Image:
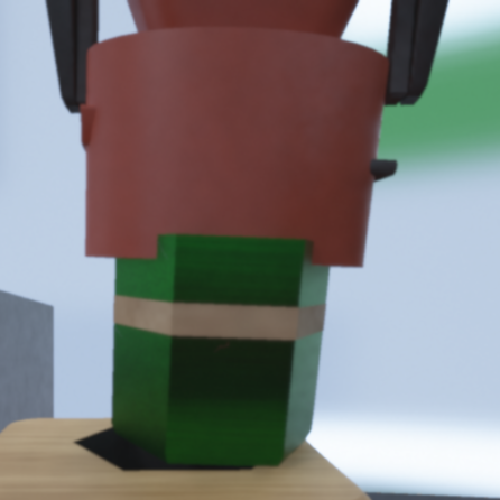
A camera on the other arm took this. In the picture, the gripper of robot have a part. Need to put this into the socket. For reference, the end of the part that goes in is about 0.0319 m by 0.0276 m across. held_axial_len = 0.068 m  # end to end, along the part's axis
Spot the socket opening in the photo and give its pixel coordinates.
[179, 441]

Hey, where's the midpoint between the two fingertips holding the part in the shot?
[235, 105]

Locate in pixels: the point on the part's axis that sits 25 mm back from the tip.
[222, 275]

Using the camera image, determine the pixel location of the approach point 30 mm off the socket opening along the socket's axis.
[181, 249]

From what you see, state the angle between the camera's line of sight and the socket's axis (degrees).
75

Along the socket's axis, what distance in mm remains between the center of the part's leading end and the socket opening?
1.2 mm

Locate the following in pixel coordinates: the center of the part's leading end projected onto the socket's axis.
[179, 434]

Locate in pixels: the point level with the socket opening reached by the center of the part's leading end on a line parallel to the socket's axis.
[211, 443]

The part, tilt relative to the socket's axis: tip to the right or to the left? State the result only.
Left

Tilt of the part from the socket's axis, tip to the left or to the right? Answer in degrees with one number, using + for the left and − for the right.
2

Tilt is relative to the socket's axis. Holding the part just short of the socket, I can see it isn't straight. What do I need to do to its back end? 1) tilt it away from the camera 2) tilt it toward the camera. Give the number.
1

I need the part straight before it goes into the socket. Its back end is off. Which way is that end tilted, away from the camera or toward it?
Toward the camera.

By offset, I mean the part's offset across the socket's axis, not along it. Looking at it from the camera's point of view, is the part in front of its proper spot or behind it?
front

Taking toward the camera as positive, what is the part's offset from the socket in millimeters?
1.0 mm

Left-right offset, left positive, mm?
-5.0 mm

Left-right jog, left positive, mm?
5.0 mm
